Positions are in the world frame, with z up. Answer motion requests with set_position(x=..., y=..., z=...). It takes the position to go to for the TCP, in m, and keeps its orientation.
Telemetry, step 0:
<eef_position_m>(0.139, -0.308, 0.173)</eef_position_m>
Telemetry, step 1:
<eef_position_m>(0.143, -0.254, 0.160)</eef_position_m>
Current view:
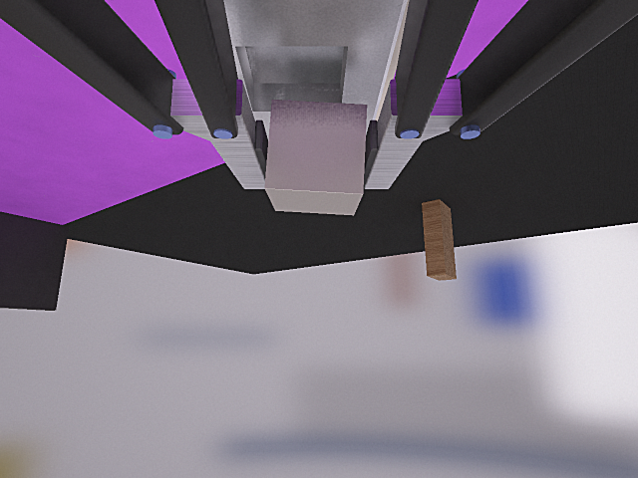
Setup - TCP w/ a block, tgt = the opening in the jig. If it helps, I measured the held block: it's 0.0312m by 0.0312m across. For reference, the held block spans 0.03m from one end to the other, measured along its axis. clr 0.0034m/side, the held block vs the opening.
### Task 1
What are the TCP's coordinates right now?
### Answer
(0.143, -0.254, 0.160)
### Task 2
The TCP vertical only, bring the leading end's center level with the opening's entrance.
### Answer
set_position(x=0.143, y=-0.254, z=0.141)
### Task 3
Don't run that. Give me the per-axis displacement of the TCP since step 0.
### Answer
(0.004, 0.054, -0.013)
